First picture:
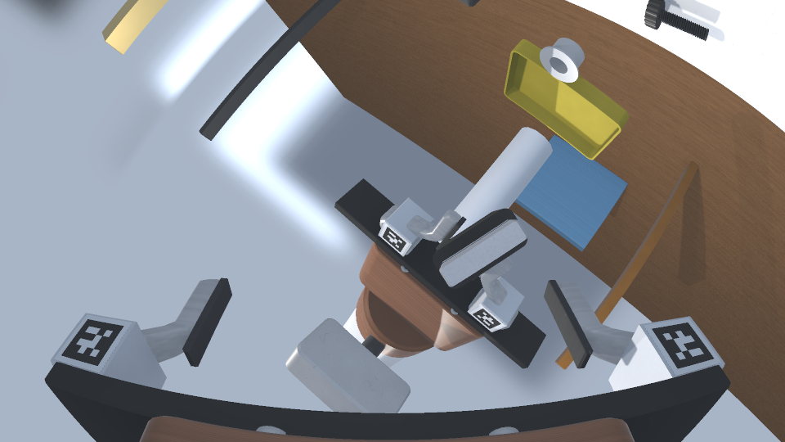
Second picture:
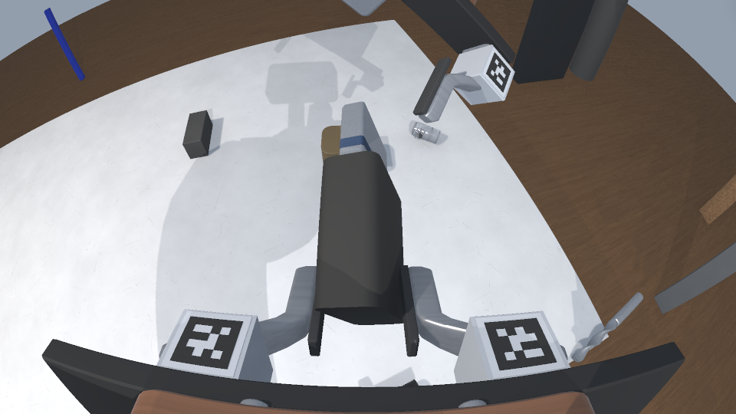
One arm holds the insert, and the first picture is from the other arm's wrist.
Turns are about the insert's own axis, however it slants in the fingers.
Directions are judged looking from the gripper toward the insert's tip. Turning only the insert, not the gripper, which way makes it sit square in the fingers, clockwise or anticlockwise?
clockwise
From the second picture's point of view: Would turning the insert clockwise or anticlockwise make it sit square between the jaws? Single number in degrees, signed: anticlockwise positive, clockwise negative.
-17
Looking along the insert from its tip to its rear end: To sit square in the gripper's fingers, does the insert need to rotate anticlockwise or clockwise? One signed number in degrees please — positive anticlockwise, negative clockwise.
17
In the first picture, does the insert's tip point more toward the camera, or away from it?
toward
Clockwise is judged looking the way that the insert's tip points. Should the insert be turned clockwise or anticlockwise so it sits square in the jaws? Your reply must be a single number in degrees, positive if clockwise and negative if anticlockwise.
17
